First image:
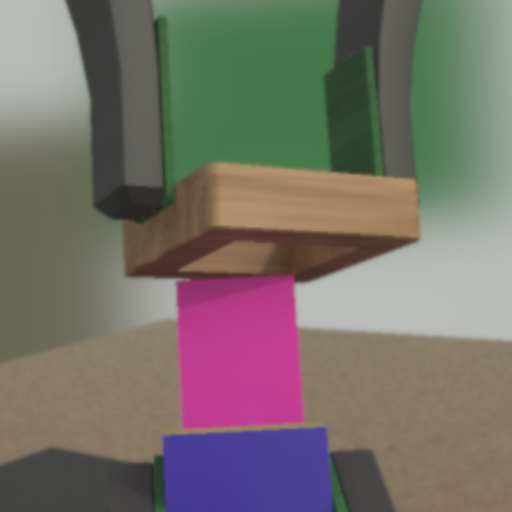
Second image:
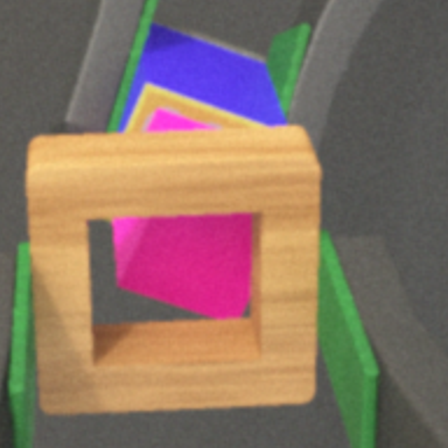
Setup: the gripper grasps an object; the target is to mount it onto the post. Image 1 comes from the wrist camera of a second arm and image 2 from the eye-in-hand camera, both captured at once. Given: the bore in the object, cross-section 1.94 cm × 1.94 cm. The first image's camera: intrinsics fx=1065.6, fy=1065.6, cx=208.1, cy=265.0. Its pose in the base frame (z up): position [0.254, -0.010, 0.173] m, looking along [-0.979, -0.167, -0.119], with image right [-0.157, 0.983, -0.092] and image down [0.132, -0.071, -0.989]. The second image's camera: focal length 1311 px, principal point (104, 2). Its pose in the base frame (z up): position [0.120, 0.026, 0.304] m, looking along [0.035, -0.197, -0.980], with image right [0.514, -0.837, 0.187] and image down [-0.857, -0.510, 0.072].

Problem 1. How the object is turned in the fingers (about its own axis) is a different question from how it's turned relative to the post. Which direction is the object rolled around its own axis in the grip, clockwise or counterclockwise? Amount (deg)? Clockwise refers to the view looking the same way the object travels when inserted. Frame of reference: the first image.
0°

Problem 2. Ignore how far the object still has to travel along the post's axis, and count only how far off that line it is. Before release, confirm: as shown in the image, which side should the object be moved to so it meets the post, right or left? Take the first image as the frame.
Left

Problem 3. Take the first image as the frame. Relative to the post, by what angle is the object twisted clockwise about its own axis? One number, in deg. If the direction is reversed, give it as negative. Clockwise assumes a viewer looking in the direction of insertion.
-24
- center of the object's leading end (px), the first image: (266, 259)
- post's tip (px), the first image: (232, 288)
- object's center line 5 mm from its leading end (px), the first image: (263, 225)
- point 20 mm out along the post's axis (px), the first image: (224, 153)
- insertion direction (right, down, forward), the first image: [0.05, 0.98, -0.20]
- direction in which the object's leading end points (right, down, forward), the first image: [0.05, 0.98, -0.20]
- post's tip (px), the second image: (202, 253)
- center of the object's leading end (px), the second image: (170, 251)
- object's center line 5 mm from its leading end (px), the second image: (173, 274)
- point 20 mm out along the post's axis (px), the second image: (221, 351)
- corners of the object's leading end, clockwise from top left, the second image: (27, 135), (307, 124), (302, 359), (41, 371)
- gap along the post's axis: 4 mm
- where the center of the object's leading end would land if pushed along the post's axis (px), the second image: (167, 235)
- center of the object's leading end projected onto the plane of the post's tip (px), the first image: (267, 285)
